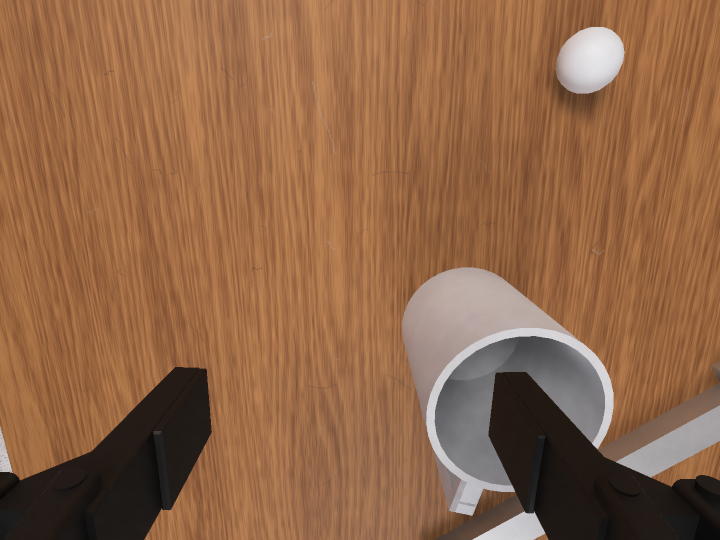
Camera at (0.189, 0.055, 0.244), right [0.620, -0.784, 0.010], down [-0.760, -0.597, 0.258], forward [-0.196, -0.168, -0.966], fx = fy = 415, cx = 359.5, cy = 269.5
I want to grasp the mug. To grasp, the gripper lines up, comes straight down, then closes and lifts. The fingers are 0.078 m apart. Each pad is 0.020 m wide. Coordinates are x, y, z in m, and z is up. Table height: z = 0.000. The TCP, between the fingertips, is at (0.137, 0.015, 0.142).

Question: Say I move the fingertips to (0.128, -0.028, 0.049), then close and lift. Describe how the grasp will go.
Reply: It's held firmly, and lifts cleanly.

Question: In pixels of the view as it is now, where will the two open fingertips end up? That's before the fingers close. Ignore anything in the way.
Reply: (332, 356) and (483, 358)

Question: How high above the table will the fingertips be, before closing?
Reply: 0.049 m
